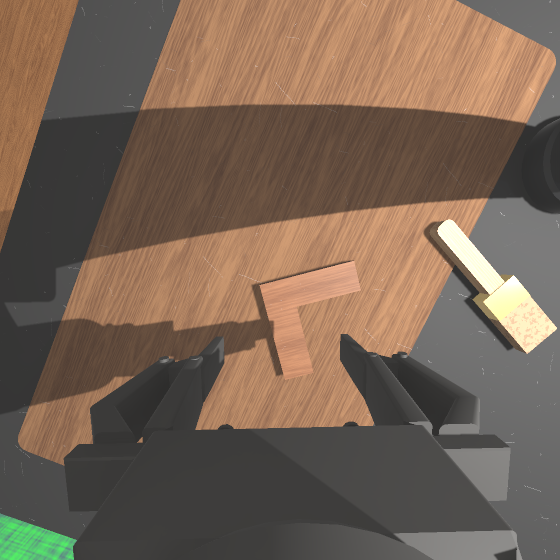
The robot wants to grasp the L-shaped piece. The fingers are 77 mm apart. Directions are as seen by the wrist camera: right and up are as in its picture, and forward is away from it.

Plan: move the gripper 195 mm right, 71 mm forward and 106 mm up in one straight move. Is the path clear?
No
